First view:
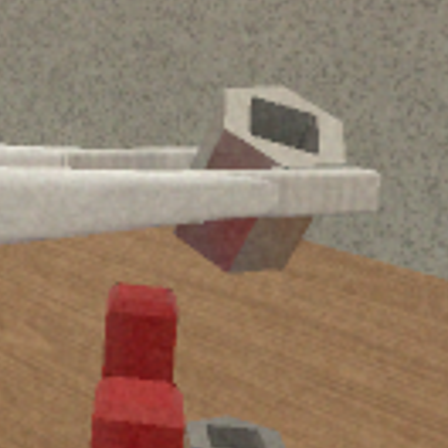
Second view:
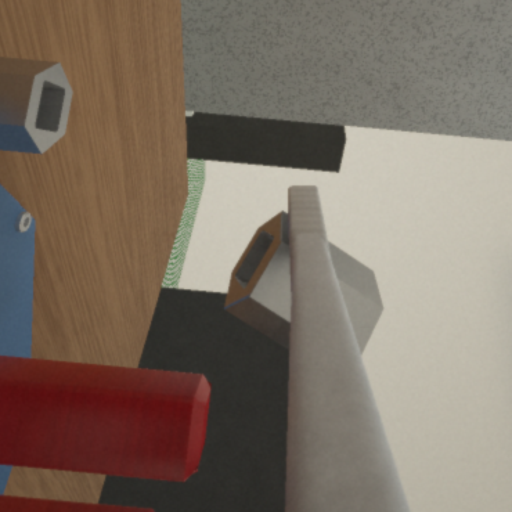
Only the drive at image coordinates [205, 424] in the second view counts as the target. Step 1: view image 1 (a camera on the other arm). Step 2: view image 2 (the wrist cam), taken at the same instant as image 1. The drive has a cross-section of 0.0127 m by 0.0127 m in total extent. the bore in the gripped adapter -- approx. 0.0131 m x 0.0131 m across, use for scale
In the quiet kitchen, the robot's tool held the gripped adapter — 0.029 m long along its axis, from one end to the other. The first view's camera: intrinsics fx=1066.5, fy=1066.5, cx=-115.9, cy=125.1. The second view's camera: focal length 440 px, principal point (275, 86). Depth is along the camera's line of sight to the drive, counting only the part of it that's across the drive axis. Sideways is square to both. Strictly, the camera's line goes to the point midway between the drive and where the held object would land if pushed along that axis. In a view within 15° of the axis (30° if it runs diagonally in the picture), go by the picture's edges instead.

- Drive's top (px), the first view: (143, 292)
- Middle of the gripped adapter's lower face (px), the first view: (228, 231)
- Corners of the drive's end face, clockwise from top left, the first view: (115, 281), (171, 287), (172, 304), (113, 298)
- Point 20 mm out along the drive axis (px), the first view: (150, 188)
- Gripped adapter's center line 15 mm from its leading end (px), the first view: (256, 178)
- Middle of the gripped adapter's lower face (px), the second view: (253, 257)
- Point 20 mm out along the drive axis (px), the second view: (311, 434)
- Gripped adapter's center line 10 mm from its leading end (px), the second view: (287, 279)
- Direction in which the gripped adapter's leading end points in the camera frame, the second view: [-0.81, -0.58, -0.12]
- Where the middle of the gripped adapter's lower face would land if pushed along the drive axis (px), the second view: (229, 255)
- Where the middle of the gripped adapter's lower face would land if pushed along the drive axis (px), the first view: (226, 258)

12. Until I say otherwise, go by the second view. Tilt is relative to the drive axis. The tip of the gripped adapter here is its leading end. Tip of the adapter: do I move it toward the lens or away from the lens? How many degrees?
Away from the lens, 22°

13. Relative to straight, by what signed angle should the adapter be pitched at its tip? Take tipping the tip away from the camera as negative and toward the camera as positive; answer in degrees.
-22°

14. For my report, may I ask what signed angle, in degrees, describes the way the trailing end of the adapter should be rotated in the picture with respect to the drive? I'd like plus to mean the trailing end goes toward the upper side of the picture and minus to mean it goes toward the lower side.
+22°

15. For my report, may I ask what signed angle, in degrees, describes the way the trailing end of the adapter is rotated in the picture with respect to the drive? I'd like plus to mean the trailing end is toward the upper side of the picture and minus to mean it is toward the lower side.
-22°

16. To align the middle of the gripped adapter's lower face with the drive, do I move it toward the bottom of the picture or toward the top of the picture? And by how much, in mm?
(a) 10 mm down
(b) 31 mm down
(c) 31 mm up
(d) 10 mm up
b

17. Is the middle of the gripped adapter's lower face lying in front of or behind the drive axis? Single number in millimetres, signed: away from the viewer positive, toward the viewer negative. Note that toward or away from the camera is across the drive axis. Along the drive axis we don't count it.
+10

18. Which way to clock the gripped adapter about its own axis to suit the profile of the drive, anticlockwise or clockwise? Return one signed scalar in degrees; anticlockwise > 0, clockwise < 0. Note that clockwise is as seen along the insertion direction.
-1

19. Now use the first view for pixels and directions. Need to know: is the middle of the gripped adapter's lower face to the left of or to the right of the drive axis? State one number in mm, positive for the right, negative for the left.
+15
